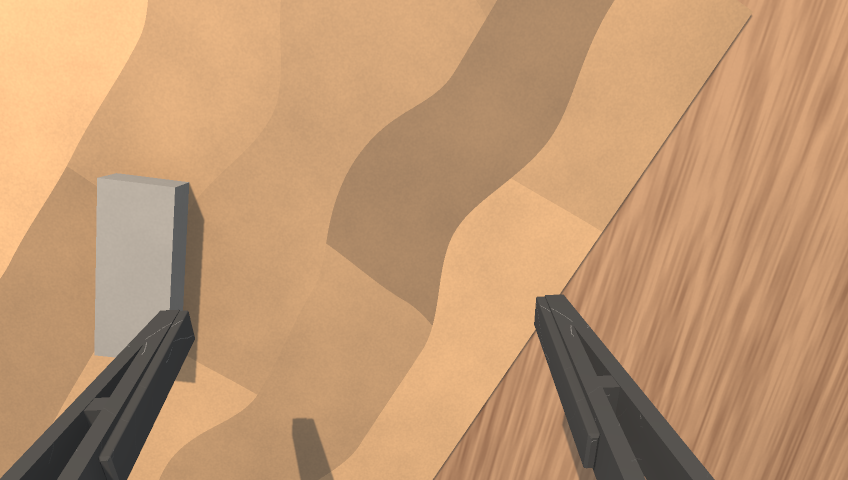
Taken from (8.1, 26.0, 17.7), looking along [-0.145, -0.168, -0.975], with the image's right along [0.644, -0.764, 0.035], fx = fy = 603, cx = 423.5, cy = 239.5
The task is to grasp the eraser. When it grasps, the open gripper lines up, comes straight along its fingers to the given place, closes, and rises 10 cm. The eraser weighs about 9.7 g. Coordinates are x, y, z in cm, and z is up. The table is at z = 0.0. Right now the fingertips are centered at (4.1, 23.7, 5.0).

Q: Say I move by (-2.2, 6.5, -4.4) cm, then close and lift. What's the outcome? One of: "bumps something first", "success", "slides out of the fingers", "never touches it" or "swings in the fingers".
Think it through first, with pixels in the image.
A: Open fingertips: (5, 185) and (279, 175)
Their height above the table: 0.6 cm
Way in: clear.
The fingers overlap it by 0.6 cm from their tips.
Width at the pads: 2.0 cm
Once gripped, the pads press on it about 5° from head-on.
Weight: about 9.7 g
Center of mass: (142, 268)
The pads can hold that.
Answer: success

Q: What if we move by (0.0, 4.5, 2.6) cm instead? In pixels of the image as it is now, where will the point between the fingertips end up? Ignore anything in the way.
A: (146, 210)

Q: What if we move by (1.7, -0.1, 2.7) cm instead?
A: (419, 303)

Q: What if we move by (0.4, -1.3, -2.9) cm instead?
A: (416, 298)

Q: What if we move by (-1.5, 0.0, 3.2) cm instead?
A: (298, 443)

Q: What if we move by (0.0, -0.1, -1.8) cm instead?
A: (373, 295)

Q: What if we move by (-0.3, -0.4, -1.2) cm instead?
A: (372, 320)
